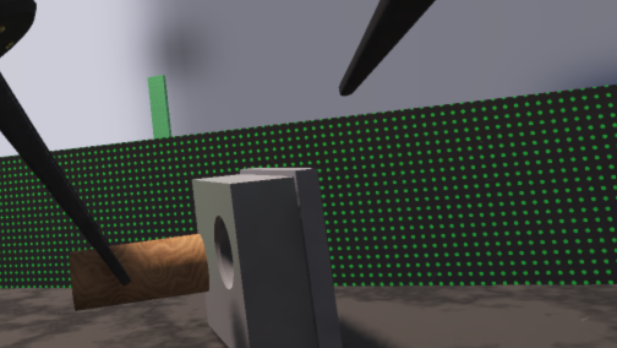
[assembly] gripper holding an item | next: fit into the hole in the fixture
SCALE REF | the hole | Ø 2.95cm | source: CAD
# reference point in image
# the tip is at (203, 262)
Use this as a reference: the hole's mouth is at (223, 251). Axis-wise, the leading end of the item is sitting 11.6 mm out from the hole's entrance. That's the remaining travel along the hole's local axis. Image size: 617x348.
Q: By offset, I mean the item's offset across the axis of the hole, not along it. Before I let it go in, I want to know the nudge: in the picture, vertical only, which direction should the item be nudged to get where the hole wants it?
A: Up
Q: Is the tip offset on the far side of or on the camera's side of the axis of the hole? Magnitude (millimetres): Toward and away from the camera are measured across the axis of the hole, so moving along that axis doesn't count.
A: Unclear from this view: probably between 14.0 mm to the camera's side and 3.0 mm to the camera's side. A closer look or another angle would help.
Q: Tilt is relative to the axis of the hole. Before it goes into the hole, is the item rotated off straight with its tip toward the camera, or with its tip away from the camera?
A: It's rotated with its tip toward the camera.
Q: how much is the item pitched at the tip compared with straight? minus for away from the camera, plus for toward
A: +2.6°
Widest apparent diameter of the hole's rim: 65 px
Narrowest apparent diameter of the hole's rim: 14 px
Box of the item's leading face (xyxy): [197, 234, 209, 291]
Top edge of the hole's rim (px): (218, 220)
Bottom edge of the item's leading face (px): (207, 291)
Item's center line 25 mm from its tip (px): (149, 270)
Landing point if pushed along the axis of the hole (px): (227, 259)
